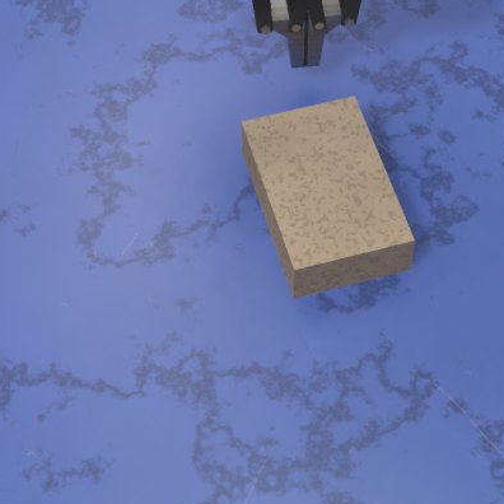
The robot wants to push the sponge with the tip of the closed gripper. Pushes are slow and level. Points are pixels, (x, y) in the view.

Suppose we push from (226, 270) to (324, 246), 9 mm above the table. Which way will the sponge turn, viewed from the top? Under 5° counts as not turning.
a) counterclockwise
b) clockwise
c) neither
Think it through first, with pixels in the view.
In the view, it goes mostly right.
The center of mass is at (324, 194). Projected to the push's height, it's at (324, 199).
The push's line passes below the center of mass.
Pushing right, below the center of mass, turns it counterclockwise.
Answer: a
